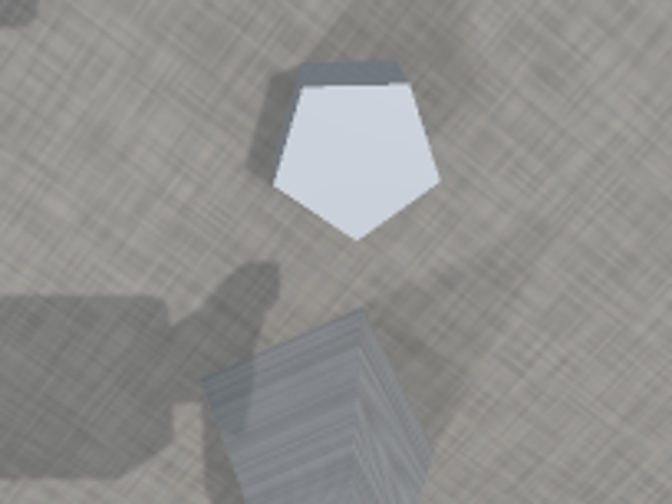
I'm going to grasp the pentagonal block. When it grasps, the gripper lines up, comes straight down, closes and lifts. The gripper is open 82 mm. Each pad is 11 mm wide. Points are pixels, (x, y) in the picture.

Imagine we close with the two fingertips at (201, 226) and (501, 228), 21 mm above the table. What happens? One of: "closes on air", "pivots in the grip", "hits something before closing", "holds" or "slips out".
slips out
